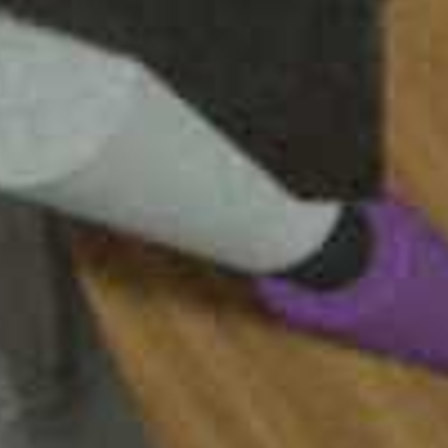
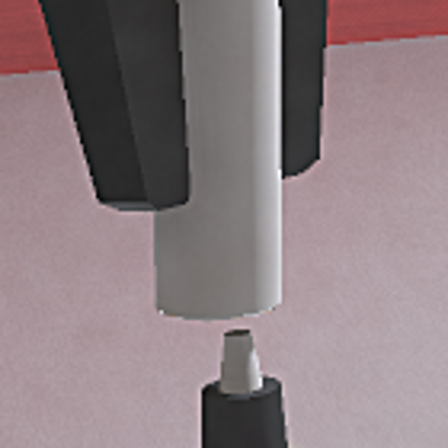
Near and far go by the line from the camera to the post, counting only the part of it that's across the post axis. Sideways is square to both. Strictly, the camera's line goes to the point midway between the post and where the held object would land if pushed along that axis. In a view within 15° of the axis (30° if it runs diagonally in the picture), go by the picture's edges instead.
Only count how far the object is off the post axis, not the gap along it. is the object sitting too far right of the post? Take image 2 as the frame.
no

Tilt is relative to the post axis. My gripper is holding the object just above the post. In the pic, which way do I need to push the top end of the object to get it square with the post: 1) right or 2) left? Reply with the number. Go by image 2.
2

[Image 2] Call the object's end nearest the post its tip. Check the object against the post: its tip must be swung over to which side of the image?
Right

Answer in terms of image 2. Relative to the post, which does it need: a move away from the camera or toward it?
toward

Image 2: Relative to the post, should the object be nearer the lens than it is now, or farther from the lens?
Nearer

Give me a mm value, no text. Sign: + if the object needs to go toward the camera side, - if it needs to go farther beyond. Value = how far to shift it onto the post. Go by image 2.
1
